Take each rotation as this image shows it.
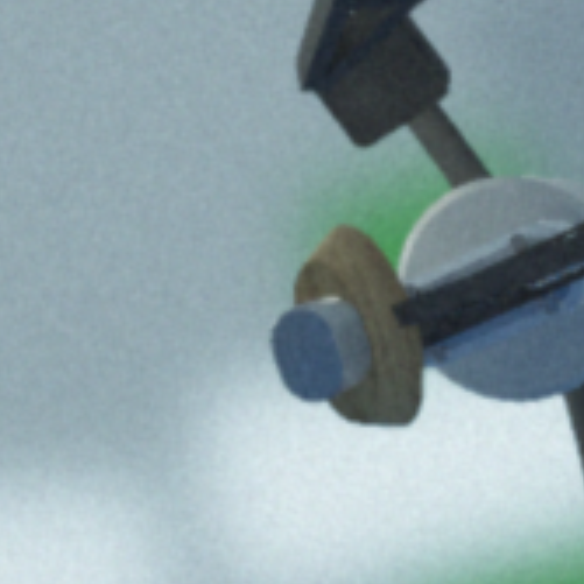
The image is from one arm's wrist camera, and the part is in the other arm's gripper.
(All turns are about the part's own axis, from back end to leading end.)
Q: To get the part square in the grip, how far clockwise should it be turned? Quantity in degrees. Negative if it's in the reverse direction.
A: -8.9
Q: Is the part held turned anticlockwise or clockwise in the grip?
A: clockwise
